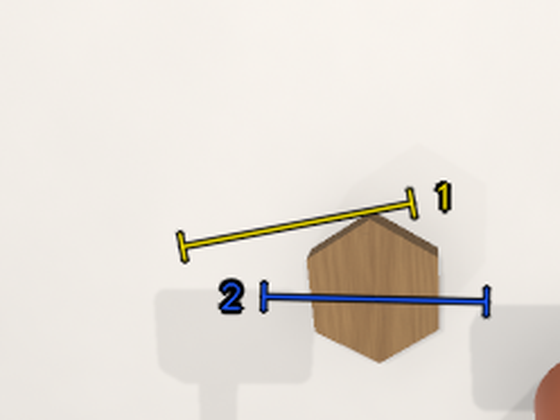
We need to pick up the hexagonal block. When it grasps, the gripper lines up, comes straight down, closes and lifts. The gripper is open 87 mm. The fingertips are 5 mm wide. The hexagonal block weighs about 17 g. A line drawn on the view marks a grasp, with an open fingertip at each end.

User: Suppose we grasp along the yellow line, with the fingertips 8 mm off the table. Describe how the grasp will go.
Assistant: A finger catches its edge, and pushes it aside.
